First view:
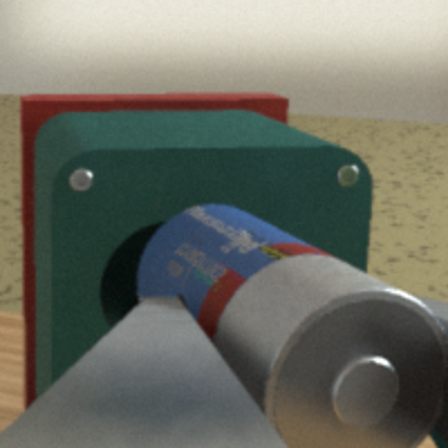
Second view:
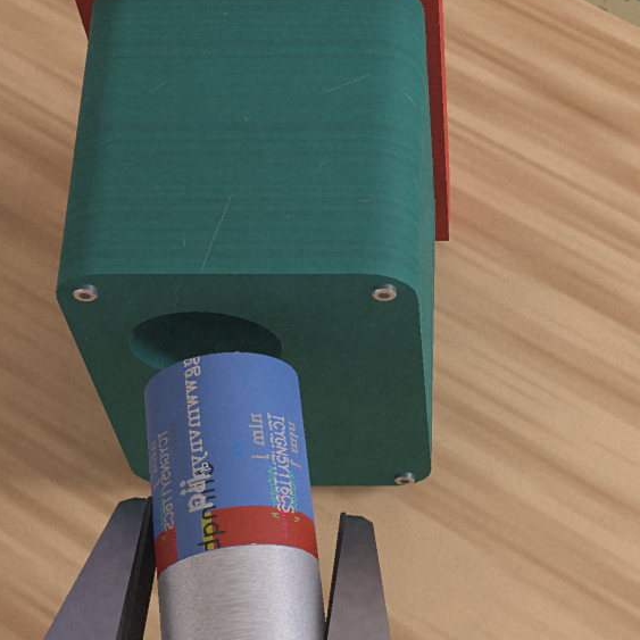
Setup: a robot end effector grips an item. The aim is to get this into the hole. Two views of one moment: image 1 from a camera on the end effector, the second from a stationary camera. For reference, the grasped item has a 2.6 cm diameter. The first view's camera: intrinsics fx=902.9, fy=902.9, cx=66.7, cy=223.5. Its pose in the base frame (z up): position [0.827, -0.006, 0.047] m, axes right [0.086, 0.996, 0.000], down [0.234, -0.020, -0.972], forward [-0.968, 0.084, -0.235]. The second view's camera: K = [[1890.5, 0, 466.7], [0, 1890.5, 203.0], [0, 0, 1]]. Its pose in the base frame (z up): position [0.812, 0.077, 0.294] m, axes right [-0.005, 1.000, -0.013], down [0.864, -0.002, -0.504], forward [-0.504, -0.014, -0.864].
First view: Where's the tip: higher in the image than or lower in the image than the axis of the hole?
Higher

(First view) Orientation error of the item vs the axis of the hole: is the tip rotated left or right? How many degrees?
9 degrees left

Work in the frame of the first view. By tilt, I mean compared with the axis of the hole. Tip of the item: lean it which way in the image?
Right

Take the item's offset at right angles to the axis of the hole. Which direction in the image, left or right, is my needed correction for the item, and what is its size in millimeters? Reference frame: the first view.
Left, 4.3 mm
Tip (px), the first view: (206, 275)
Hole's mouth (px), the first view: (170, 290)
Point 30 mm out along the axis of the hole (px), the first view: (208, 348)
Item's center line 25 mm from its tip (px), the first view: (270, 322)
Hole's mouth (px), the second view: (205, 346)
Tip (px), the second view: (221, 385)
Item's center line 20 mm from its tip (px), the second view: (231, 494)
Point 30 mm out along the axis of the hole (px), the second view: (191, 508)
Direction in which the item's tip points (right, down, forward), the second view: [-0.15, -0.85, 0.50]
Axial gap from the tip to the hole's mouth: 1.02 cm
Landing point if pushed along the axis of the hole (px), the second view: (225, 331)
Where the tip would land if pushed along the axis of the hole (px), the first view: (193, 260)
